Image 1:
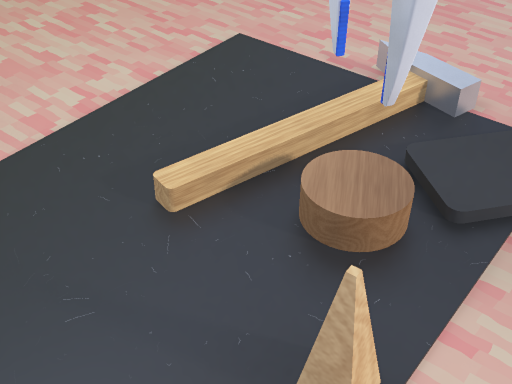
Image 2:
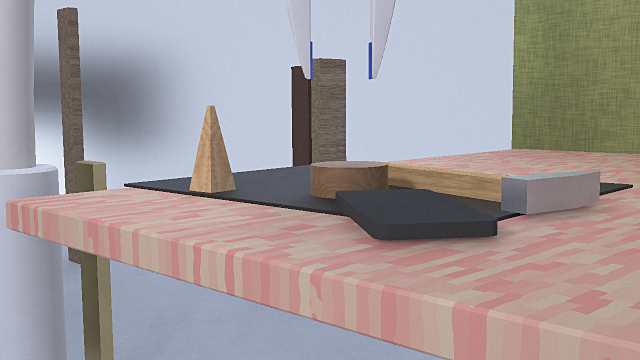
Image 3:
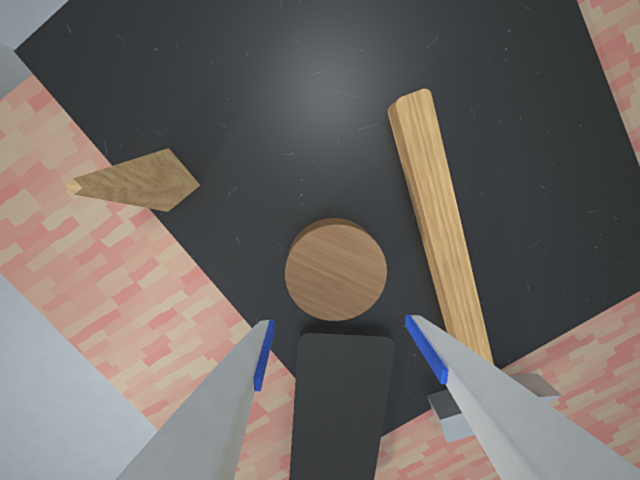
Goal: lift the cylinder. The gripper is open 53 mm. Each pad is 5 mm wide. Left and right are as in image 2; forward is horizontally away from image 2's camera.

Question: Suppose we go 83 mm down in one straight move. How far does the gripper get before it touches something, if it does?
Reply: About 76 mm
